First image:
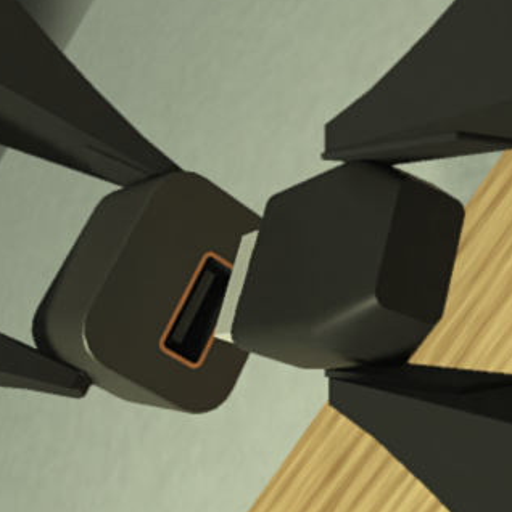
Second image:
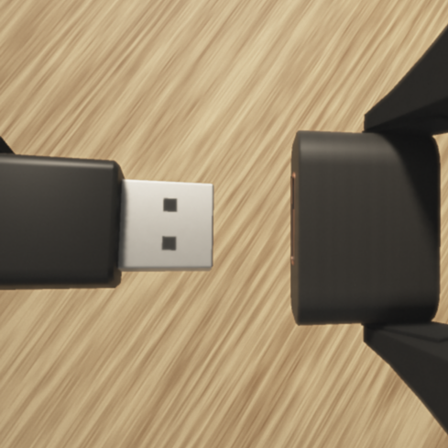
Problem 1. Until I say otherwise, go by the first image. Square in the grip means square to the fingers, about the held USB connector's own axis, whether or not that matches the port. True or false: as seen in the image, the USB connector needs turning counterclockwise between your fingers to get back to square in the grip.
True
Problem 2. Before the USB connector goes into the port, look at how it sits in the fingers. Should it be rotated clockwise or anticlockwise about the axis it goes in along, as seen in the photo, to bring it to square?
It should be rotated anticlockwise.
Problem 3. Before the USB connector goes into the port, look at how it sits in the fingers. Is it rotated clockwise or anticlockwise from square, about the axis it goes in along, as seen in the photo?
It's rotated clockwise from square.
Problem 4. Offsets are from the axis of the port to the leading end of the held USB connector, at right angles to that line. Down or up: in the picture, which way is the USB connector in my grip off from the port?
up
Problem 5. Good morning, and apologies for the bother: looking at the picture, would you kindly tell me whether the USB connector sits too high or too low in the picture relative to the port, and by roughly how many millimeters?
Too high, by 2.0 mm
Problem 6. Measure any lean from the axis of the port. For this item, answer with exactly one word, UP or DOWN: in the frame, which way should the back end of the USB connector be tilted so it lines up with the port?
DOWN
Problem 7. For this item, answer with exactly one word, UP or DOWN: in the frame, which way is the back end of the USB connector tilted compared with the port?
UP
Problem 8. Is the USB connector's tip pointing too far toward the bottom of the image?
Yes
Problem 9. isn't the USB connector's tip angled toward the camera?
no
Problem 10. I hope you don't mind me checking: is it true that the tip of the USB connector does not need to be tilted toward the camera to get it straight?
No
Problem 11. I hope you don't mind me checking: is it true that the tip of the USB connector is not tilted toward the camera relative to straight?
Yes
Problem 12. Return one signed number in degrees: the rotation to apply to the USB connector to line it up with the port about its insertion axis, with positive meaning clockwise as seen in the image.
11
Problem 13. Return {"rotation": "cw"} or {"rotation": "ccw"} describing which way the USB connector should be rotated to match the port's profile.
{"rotation": "cw"}
